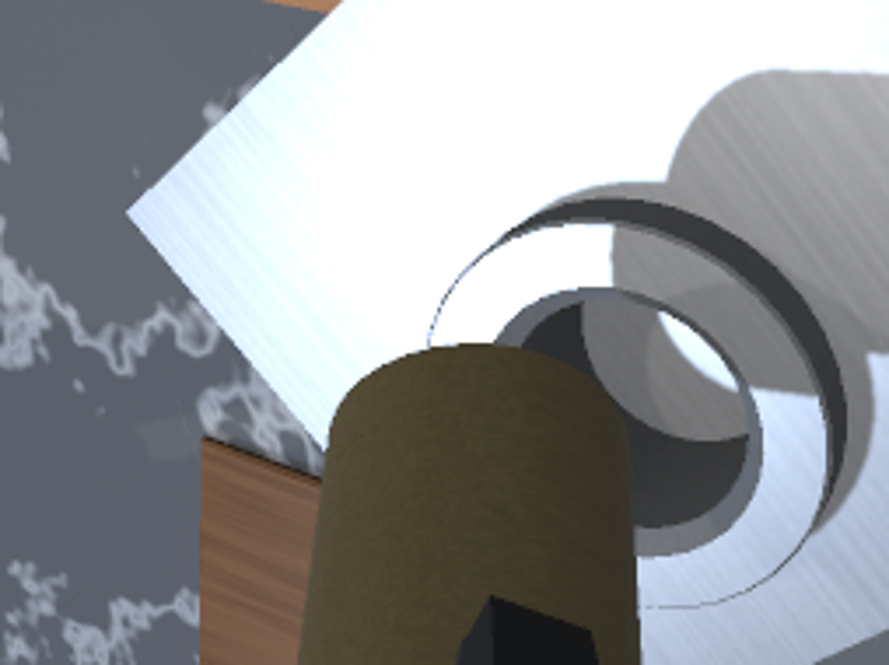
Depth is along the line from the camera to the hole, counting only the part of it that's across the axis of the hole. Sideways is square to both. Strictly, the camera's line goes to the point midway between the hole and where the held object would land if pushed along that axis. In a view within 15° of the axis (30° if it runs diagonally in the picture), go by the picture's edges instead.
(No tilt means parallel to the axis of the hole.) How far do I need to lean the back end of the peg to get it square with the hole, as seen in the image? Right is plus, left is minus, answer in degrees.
-29°
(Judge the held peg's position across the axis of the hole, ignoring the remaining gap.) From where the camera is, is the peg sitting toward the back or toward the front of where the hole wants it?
front
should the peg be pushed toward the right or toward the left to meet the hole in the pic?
toward the right
